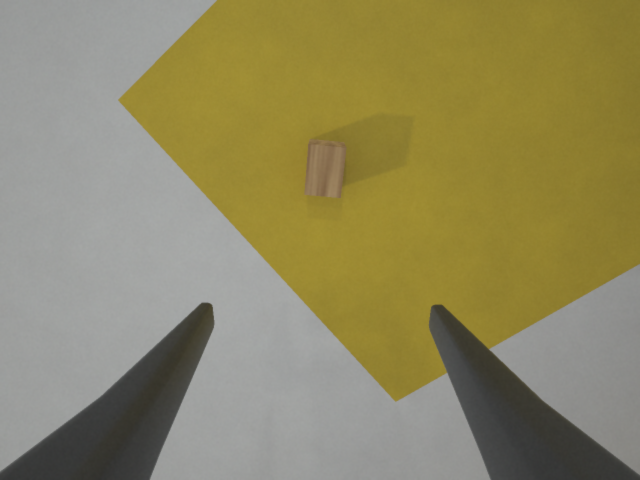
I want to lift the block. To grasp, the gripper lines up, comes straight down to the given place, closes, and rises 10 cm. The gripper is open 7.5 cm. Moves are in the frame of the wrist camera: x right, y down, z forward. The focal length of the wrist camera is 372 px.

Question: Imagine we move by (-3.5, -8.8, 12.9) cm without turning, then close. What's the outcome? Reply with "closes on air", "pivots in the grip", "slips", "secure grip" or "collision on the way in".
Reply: collision on the way in

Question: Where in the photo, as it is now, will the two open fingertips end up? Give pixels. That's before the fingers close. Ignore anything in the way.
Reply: (216, 150) and (324, 150)
